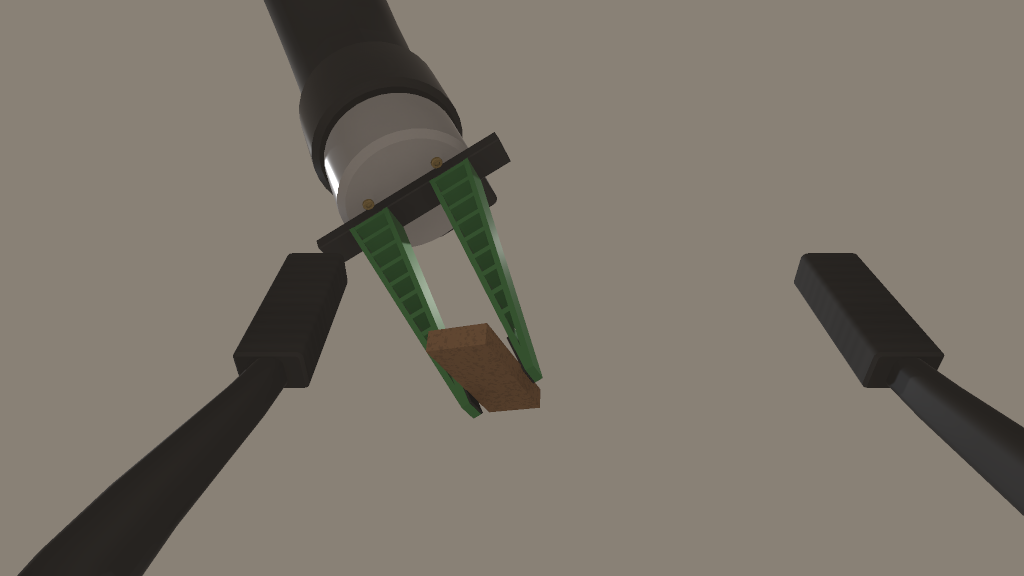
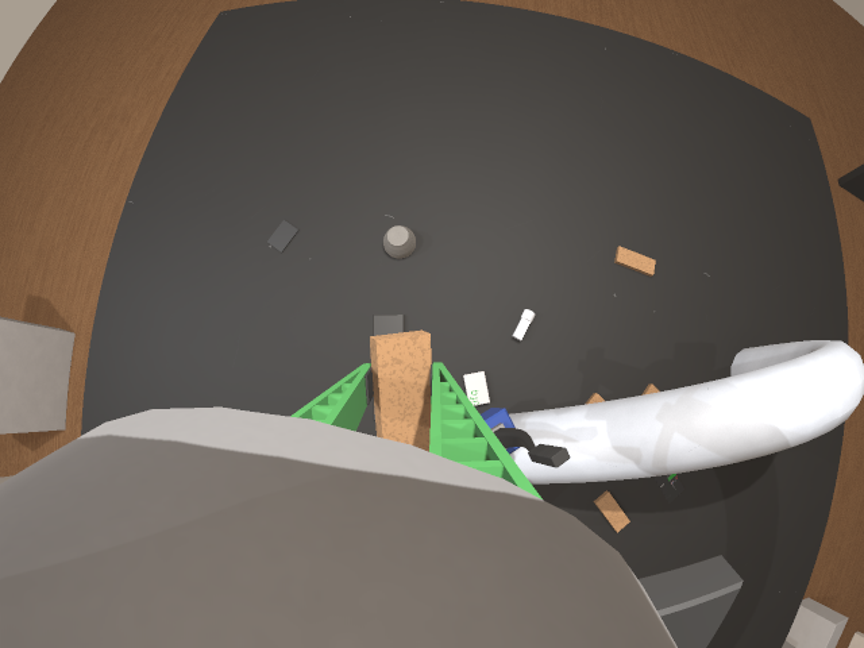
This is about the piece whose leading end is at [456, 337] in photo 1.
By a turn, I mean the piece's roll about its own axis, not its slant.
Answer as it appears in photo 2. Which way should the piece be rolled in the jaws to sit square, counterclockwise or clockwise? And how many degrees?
clockwise, 27 degrees
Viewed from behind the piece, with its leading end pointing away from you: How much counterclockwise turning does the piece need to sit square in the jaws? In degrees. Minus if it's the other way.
-27
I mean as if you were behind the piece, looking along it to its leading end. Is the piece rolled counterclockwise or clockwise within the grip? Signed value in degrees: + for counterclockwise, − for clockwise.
27
